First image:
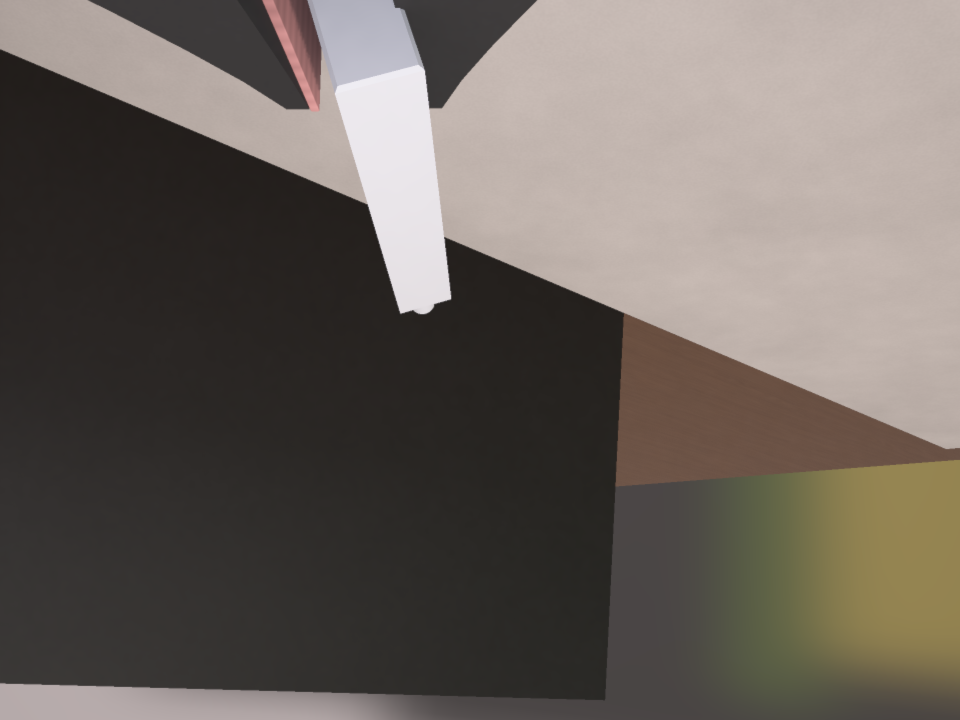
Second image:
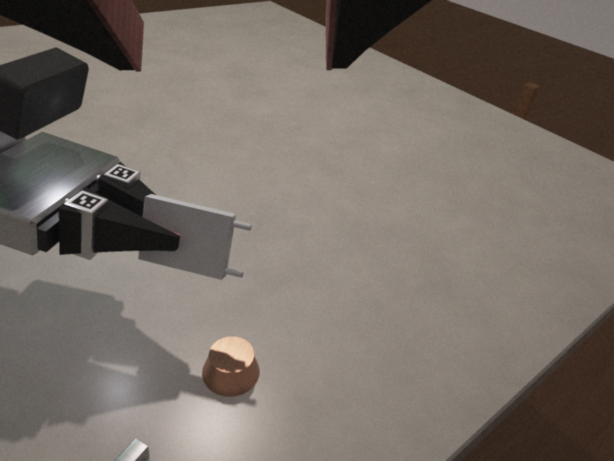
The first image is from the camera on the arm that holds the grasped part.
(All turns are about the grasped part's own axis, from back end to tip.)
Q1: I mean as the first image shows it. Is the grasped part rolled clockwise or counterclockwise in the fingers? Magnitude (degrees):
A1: counterclockwise, 17 degrees
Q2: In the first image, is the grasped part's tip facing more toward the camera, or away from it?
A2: away
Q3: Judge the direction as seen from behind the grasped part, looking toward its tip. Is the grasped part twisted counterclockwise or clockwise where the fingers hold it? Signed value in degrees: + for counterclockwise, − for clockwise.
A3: +17
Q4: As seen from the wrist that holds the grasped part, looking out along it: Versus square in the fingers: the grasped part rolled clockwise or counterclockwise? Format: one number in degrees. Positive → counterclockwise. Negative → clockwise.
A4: +17
